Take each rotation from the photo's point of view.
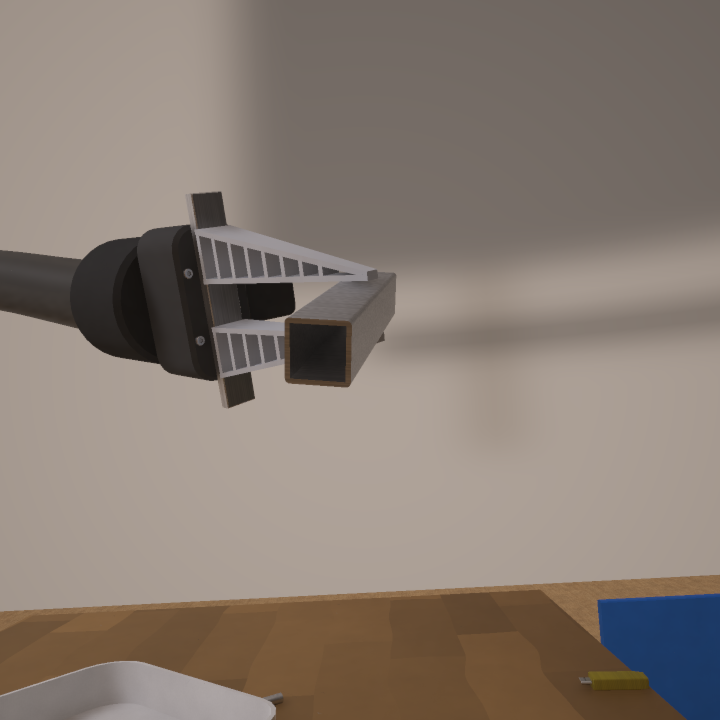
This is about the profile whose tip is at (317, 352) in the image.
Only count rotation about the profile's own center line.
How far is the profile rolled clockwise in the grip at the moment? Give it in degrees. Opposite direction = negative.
8
